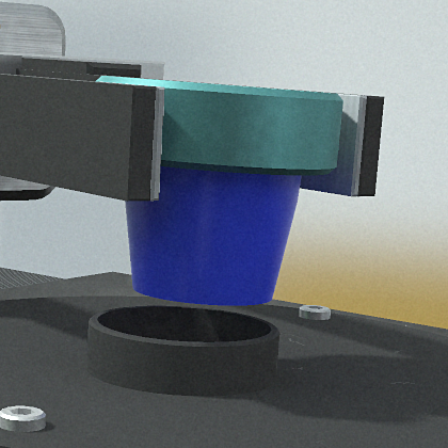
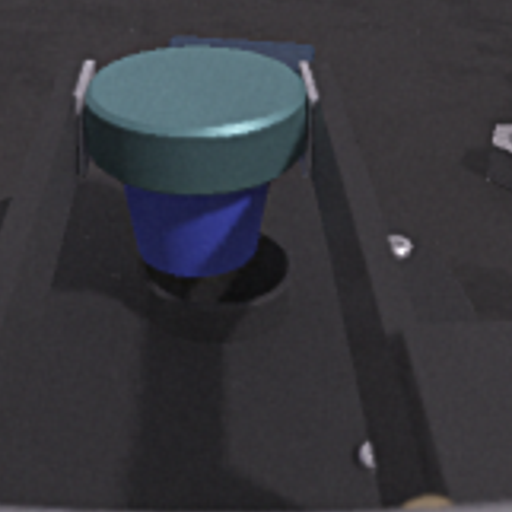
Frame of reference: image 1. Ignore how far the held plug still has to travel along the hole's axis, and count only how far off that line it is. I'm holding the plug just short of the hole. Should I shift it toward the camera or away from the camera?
I should shift it toward the camera.

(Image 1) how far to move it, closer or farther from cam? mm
closer, 3 mm

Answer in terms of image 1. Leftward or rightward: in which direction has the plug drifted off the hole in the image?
Rightward

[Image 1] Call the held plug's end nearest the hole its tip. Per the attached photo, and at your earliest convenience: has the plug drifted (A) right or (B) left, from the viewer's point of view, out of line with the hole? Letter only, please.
A
